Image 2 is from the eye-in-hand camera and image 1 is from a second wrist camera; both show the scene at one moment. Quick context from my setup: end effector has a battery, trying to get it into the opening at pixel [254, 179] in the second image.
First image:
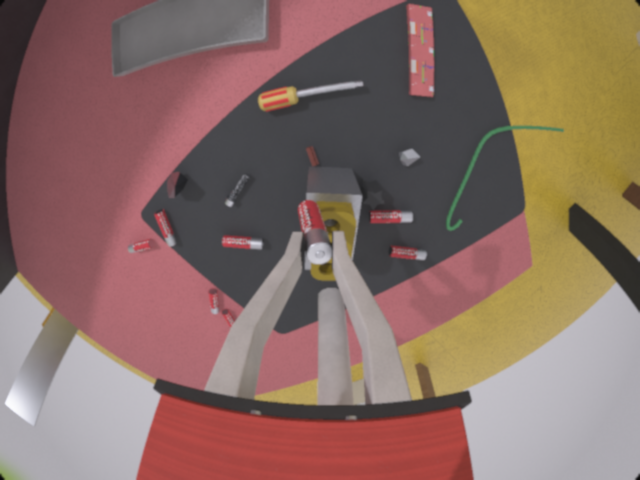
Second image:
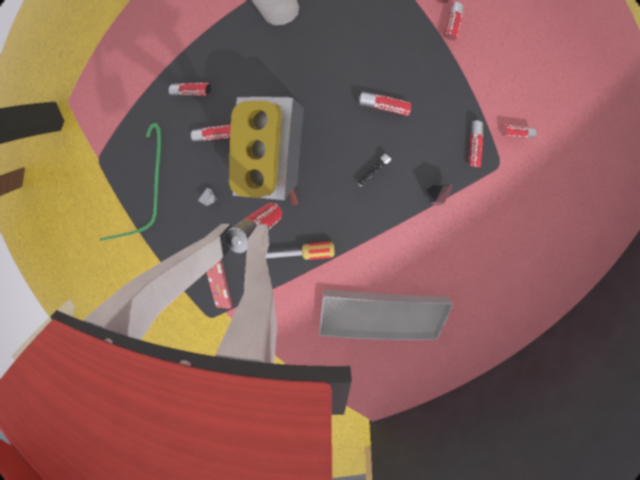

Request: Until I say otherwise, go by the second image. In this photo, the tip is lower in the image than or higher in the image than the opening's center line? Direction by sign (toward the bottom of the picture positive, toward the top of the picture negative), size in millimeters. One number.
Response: 28.6
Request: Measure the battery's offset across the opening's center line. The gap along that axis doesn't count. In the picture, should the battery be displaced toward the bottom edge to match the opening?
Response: No
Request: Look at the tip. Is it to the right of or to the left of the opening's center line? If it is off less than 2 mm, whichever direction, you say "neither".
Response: right
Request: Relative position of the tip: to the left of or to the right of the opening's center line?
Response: right
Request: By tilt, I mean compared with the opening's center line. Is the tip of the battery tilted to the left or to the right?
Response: The tip is tilted to the right.
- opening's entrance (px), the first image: x=330, y=227
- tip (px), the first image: x=308, y=209
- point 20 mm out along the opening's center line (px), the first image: x=331, y=238
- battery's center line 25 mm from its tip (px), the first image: x=312, y=223
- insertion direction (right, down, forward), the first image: [-0.01, -0.58, 0.82]
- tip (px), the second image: x=272, y=212
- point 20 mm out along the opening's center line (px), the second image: x=246, y=183
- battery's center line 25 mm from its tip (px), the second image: x=260, y=221
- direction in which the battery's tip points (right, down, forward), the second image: [0.21, -0.39, 0.90]
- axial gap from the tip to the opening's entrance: 13.0 mm
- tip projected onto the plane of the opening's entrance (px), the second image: x=275, y=208
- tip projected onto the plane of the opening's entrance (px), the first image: x=308, y=202
